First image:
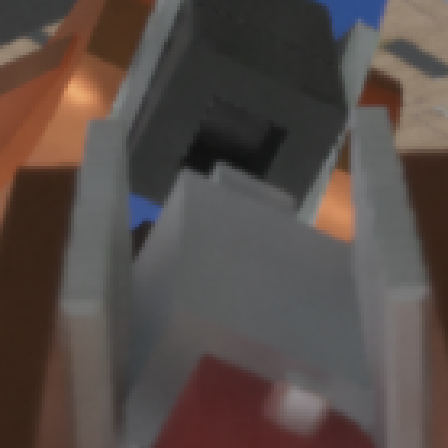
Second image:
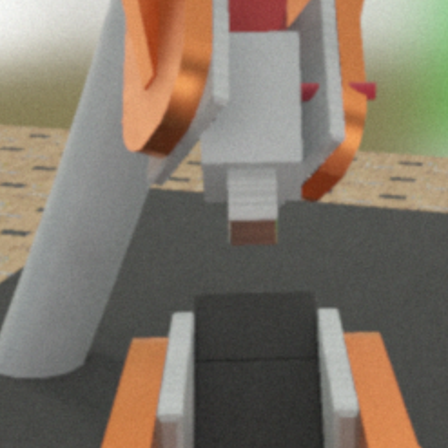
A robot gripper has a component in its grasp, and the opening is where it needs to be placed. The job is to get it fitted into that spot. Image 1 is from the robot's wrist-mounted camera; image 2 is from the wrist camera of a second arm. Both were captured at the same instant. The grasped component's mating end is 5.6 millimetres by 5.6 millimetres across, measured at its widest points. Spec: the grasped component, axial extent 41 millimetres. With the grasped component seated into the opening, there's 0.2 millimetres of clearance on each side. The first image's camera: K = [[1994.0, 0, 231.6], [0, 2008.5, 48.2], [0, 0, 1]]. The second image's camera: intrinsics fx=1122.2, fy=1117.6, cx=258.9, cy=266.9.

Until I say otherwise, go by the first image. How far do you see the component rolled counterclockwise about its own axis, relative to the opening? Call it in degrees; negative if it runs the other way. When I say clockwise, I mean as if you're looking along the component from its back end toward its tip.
0
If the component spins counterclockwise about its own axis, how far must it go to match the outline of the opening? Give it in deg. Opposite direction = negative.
0
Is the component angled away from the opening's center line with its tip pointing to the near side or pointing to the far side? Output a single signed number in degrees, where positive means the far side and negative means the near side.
0
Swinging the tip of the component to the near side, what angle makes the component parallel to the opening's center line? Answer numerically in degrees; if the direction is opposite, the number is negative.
0
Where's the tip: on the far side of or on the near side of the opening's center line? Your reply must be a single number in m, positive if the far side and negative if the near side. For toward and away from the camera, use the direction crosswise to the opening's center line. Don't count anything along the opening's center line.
0.000
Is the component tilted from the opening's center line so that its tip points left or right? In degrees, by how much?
0 deg
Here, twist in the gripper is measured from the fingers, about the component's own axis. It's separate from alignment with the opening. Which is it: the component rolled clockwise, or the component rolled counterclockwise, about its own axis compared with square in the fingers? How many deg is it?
29 deg clockwise
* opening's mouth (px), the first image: (234, 150)
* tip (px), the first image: (237, 212)
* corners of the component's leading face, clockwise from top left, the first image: (218, 160), (293, 194), (256, 263), (181, 230)
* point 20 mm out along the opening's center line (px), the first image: (238, 269)
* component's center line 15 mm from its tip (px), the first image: (242, 314)
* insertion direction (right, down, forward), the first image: [-0.01, -0.32, 0.95]
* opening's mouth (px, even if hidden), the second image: (255, 318)
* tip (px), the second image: (253, 232)
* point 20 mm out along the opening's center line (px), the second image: (251, 171)
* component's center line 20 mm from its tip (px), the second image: (250, 98)
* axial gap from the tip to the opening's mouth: 0.011 m
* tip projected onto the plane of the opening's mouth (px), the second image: (255, 318)
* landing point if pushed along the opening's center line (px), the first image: (234, 148)
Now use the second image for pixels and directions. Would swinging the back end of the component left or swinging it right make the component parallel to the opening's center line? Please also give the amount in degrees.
0 deg
